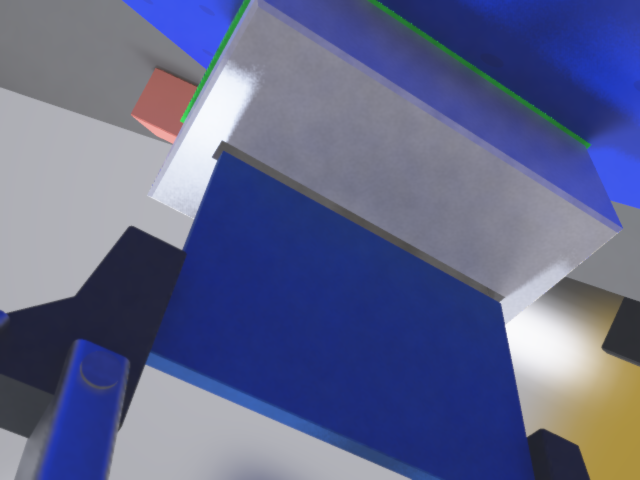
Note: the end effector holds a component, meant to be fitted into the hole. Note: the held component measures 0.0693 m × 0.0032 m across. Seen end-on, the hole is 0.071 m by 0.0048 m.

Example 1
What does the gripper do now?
It's lined up and straight, so slide it straight in.
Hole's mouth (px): (367, 231)
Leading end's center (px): (367, 236)
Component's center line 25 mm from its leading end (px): (364, 323)
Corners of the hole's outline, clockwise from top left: (221, 139), (505, 297), (490, 309), (211, 157)
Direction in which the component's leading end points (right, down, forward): [0.08, -0.62, 0.78]
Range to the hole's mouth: 13.6 cm
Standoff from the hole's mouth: 1 mm
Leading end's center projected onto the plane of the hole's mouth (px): (368, 233)
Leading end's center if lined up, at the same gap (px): (367, 234)
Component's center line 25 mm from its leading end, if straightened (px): (364, 323)
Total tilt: 0.0 deg
